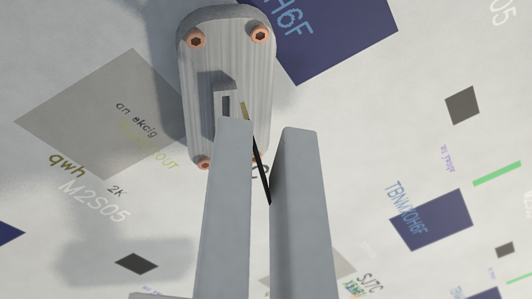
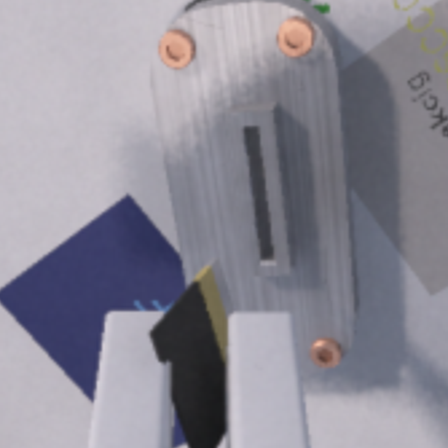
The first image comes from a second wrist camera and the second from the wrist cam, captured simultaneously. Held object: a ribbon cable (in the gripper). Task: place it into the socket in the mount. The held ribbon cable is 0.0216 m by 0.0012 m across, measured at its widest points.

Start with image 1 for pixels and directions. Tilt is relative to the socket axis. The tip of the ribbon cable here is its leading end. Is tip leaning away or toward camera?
toward
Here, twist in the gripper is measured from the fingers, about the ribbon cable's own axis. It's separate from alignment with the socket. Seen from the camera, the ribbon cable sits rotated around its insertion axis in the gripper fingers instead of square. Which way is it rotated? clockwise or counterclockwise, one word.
counterclockwise
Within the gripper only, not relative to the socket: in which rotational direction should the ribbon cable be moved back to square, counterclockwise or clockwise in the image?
Clockwise
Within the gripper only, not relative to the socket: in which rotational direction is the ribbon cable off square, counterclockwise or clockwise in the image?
Counterclockwise
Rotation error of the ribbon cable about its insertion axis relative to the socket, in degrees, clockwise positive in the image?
-10
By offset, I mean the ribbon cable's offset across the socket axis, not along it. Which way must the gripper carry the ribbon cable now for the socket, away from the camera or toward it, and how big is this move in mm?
Away from the camera, 14.6 mm.
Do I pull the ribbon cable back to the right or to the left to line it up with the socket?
left
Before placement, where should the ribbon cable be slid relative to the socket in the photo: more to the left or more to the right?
It should be slid more to the left.
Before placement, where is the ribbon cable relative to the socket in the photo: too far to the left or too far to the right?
It's too far to the right.
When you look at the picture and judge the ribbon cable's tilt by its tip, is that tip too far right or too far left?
The tip is too far left.
